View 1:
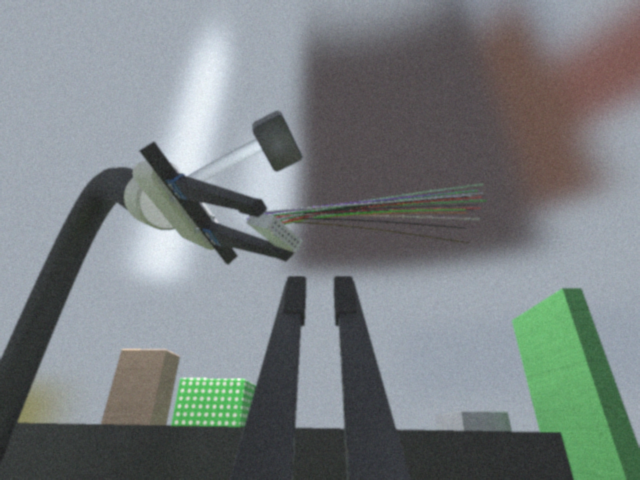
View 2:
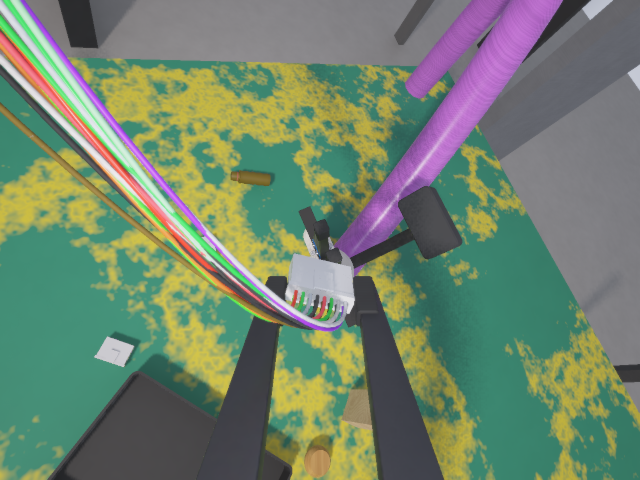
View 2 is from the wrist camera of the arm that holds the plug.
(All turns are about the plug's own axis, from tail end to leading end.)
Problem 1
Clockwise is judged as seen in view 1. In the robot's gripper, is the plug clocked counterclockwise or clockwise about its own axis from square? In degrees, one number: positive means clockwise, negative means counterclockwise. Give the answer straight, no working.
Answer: -17
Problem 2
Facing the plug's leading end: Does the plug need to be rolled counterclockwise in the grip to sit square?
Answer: no
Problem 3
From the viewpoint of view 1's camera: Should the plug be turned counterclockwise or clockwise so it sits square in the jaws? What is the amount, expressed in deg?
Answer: 17° clockwise
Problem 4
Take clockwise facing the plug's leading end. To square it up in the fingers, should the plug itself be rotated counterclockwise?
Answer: no
